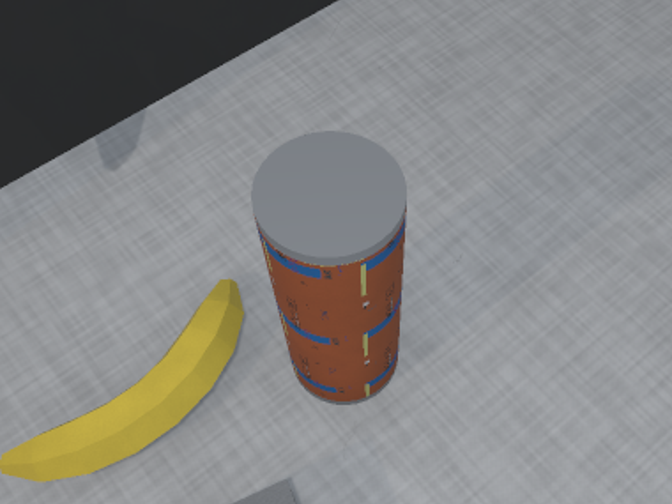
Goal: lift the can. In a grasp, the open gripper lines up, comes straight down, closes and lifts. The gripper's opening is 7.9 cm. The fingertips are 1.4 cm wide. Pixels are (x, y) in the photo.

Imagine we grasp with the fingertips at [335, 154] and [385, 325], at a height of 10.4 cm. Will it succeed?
Yes.
